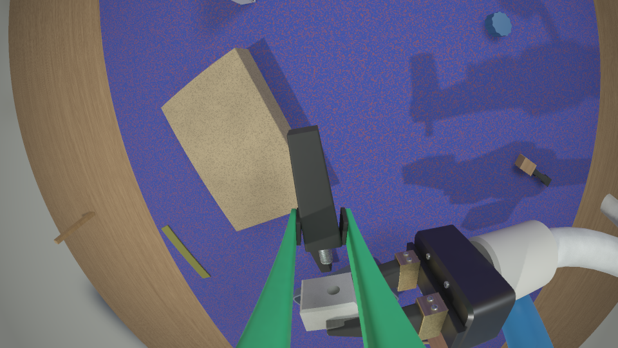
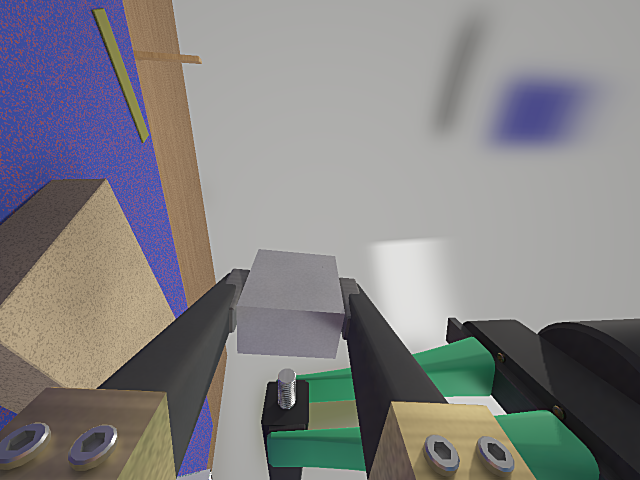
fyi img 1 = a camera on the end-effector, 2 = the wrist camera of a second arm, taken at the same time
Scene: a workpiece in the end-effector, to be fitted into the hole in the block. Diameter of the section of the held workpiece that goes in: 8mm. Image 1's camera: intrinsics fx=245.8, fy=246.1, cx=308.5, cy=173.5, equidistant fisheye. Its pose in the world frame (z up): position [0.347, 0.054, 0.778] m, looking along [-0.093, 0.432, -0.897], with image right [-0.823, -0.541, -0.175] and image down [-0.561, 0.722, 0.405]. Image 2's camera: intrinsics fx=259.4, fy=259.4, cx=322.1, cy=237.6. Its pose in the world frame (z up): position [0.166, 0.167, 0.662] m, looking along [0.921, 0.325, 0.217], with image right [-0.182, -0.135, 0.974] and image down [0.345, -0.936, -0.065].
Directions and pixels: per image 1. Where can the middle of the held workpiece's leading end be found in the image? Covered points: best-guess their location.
(326, 260)
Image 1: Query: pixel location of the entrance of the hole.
(333, 290)
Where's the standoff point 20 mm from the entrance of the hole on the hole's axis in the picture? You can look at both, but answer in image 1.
(328, 268)
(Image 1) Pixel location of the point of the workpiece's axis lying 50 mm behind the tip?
(313, 188)
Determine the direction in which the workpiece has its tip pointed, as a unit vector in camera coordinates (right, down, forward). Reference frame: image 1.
[0.17, 0.92, 0.35]
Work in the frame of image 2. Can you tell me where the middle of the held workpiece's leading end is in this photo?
(286, 375)
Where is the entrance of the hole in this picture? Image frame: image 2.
(291, 329)
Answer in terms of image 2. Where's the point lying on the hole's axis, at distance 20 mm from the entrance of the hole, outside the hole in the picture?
(288, 364)
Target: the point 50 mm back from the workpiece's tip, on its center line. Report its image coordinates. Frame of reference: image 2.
(286, 444)
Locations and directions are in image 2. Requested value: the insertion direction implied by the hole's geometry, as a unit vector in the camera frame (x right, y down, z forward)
[0.13, -0.90, -0.42]
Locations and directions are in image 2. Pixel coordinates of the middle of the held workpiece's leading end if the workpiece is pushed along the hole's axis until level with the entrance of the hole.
(291, 329)
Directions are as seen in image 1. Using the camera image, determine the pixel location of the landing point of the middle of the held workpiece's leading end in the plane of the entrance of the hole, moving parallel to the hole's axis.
(333, 290)
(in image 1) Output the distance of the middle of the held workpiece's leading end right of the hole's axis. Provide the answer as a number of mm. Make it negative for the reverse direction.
+0.1
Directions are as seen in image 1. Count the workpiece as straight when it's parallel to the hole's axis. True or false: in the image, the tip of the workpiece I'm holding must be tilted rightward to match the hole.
True
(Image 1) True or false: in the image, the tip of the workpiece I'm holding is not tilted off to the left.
False
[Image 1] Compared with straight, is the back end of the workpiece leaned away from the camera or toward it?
Toward the camera
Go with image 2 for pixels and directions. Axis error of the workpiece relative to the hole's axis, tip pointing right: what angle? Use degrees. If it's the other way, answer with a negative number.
-4.0
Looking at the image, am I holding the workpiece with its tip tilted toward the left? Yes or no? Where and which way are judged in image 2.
Yes
